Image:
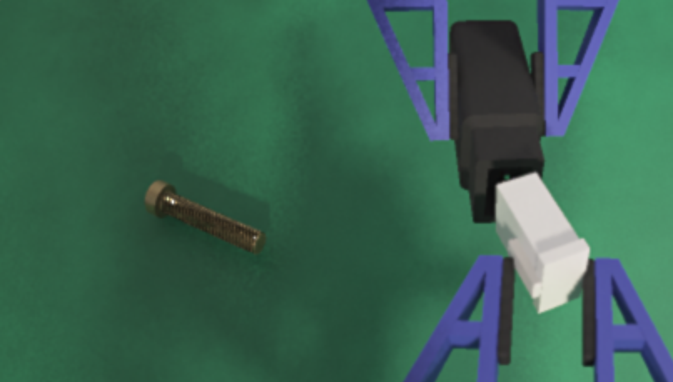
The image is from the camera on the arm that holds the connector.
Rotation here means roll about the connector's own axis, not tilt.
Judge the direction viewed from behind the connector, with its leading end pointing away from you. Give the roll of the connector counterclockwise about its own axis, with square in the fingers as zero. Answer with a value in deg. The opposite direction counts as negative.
-4
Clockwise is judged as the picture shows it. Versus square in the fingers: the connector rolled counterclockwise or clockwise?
Clockwise
